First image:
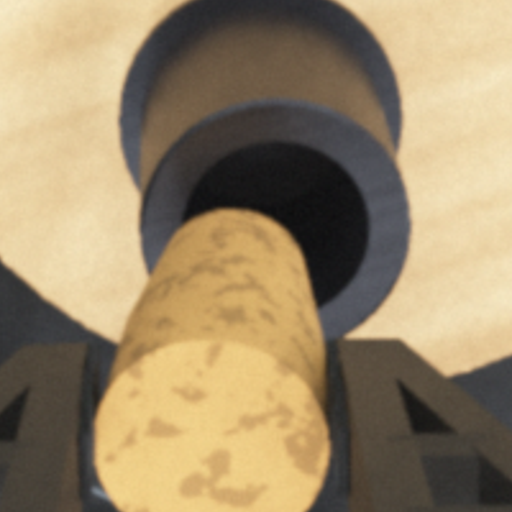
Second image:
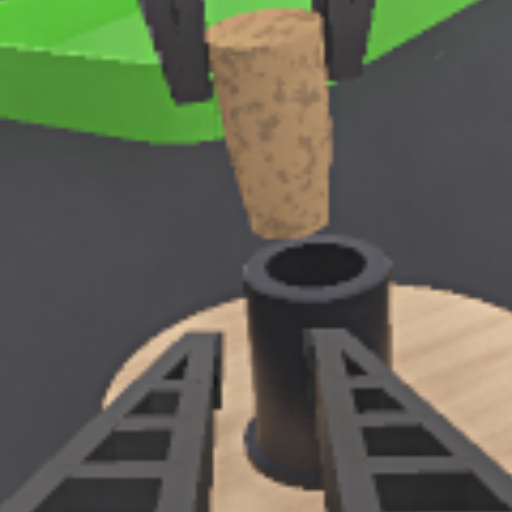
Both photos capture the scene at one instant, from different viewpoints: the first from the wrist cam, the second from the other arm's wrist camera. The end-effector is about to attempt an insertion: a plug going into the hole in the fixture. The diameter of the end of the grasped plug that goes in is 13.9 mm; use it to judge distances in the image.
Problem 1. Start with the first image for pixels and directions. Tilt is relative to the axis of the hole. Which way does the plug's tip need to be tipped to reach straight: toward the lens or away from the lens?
Away from the lens, by 2°.
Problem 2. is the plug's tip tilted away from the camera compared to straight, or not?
no
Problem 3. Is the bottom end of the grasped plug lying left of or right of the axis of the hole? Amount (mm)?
Left, 3.6 mm
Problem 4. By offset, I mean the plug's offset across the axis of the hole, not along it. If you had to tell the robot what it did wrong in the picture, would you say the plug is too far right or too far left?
I'd say it's too far left.
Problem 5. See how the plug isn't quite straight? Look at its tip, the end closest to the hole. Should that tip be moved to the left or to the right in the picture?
Left
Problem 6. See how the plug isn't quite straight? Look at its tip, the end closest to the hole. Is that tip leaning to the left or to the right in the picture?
Right
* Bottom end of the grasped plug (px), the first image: (232, 278)
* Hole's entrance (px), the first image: (275, 231)
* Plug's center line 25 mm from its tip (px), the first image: (212, 430)
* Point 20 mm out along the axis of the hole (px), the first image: (288, 328)
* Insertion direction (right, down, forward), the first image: [0.00, -0.36, 0.93]
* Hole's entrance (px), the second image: (315, 264)
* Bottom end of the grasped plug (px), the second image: (290, 220)
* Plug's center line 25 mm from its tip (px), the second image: (265, 45)
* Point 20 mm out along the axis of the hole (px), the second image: (308, 129)
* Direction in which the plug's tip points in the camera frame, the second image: [0.14, 0.85, 0.51]
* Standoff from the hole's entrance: 7.7 mm
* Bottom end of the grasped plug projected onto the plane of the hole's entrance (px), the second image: (293, 271)
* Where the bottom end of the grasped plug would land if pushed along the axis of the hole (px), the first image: (229, 242)
